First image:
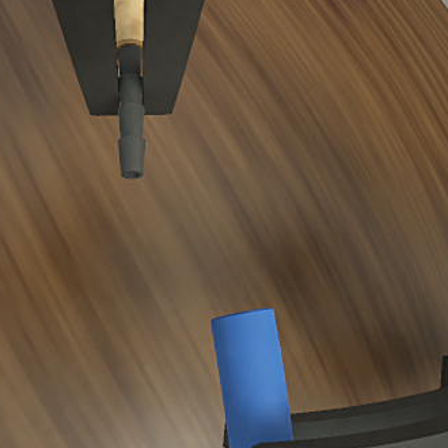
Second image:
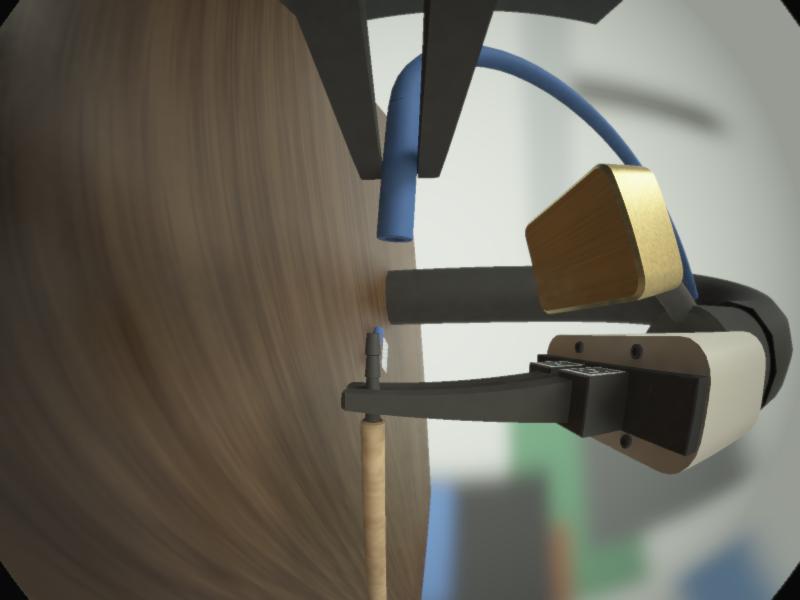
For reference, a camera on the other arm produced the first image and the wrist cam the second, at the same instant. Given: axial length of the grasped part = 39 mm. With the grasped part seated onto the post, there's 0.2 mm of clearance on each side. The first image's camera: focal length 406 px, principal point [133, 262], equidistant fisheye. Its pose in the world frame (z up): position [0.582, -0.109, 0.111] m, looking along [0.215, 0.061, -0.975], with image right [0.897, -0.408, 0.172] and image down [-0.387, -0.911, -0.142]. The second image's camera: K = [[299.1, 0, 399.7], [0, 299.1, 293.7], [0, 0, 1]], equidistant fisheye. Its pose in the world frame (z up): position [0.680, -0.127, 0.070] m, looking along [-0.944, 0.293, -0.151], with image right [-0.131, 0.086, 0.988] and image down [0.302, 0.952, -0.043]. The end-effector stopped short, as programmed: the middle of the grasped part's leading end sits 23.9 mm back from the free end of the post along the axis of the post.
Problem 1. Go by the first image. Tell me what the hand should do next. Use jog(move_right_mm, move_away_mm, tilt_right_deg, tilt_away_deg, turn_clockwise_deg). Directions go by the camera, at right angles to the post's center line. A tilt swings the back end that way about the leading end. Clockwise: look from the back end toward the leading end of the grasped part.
jog(-16.0, 4.0, -8, 2, 0)
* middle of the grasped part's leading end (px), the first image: [241, 313]
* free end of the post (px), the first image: [132, 175]
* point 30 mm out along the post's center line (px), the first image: [135, 358]
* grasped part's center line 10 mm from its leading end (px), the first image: [252, 381]
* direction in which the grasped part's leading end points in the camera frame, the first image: [-0.14, -0.96, 0.23]
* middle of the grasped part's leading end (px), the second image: [394, 239]
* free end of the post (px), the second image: [373, 333]
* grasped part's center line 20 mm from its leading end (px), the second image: [399, 166]
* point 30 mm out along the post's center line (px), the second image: [375, 234]
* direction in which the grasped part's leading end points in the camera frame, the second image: [-0.06, 1.00, 0.02]
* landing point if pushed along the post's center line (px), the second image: [393, 335]
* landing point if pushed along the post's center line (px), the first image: [229, 160]
